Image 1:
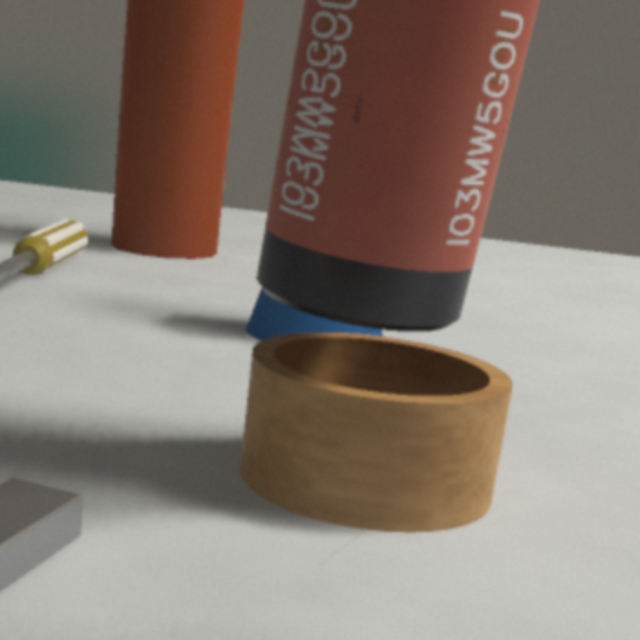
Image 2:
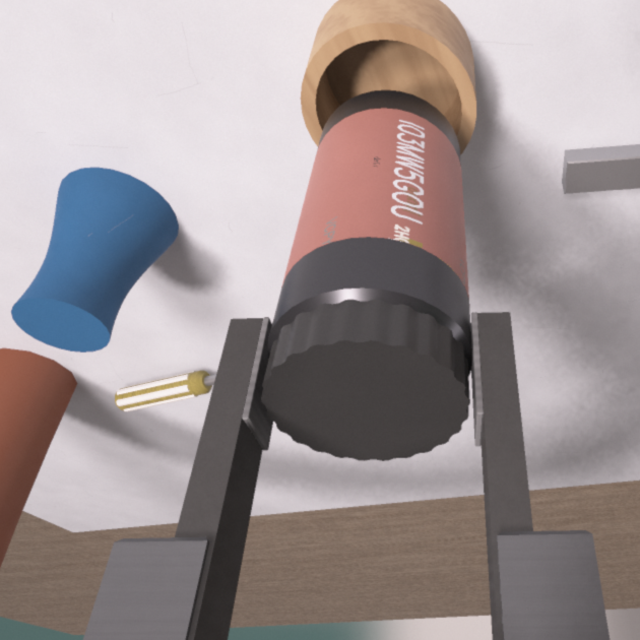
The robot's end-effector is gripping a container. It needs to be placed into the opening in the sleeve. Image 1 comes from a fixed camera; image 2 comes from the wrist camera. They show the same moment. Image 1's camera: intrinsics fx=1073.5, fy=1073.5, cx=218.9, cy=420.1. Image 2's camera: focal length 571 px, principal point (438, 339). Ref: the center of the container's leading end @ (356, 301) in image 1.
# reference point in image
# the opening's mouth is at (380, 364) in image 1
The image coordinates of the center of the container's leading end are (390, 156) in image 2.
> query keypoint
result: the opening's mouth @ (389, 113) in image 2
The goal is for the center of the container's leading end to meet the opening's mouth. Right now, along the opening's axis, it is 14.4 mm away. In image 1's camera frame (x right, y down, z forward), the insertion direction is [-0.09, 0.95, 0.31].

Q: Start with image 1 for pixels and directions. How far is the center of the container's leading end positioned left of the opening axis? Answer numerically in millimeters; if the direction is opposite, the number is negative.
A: 8.0
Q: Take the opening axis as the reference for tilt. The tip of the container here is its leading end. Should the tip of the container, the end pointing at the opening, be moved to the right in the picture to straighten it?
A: Yes
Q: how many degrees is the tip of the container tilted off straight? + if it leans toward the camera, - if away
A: -2°
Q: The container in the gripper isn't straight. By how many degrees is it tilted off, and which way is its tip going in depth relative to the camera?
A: 2°, tip away from the camera
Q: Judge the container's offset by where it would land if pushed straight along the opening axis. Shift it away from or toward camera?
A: Toward
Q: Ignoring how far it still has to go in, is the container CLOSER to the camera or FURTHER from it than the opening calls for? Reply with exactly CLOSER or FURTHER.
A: FURTHER
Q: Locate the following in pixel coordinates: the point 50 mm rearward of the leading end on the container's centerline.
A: (400, 93)
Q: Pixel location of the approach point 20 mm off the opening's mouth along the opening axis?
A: (392, 284)
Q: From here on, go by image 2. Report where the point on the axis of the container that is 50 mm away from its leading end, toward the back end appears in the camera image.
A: (382, 243)
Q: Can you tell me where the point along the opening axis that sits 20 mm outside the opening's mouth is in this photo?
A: (385, 146)
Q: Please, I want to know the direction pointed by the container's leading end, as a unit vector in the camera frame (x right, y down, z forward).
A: [-0.01, -0.74, 0.67]
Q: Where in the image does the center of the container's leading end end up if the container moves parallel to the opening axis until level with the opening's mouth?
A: (392, 133)
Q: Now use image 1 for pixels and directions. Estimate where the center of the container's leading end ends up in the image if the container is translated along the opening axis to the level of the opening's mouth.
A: (348, 358)
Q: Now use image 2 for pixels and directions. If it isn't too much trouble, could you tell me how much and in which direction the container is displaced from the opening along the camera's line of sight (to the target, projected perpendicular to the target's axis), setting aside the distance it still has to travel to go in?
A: 8.0 mm away from the camera
